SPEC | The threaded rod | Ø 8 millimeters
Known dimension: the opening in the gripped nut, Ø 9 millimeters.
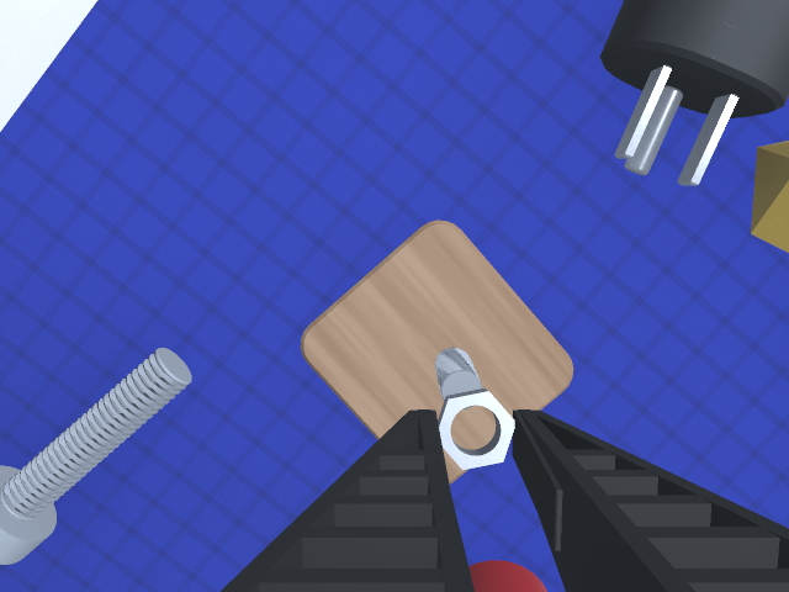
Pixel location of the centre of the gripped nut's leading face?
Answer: (471, 425)
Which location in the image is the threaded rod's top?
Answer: (461, 390)
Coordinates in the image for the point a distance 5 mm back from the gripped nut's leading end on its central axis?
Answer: (474, 429)
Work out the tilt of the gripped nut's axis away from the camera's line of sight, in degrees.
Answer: 9
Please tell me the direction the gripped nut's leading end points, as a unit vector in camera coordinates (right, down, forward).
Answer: [0.00, 0.04, 1.00]
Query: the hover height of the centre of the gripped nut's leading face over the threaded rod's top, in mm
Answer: 1.5
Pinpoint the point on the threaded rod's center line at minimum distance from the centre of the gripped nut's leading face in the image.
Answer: (462, 392)
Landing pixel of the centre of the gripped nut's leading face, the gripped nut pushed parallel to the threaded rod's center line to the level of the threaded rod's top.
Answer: (471, 422)
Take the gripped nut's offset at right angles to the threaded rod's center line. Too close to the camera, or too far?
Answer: Too far.
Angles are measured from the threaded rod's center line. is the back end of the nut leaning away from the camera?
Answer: no
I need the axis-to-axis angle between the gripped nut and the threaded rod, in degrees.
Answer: 11
